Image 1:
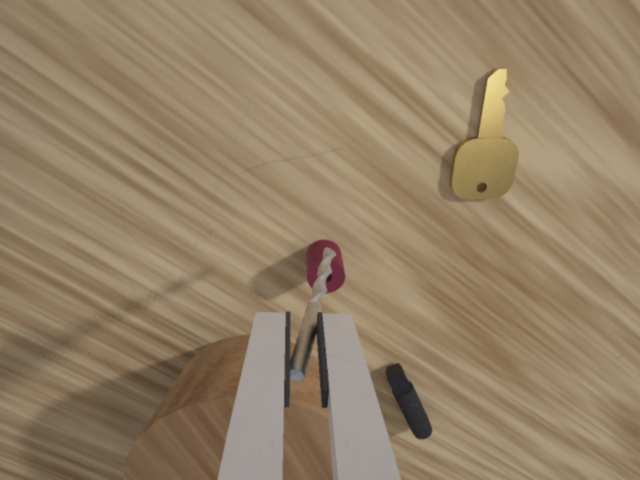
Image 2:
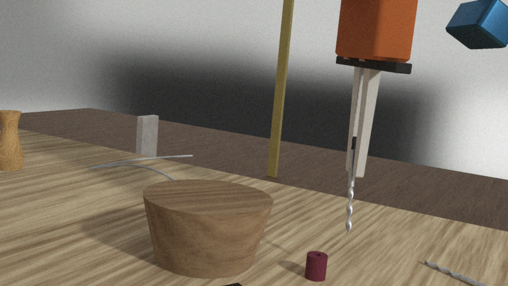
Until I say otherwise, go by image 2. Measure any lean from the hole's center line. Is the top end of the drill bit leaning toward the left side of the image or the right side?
Left side
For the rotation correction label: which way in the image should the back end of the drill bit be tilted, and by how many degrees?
Right, 3.2°
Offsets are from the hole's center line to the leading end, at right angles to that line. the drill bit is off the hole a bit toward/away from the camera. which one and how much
away, 7 mm
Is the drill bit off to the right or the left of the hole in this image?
The right
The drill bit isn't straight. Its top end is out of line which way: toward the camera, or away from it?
away
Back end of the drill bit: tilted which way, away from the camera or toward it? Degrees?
Away from the camera, 11.2°
